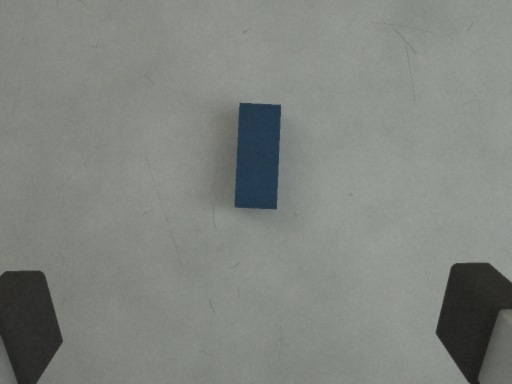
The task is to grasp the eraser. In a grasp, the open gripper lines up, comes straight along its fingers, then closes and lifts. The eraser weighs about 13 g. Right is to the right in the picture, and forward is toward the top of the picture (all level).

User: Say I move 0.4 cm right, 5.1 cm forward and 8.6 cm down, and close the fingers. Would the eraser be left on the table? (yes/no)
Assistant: no
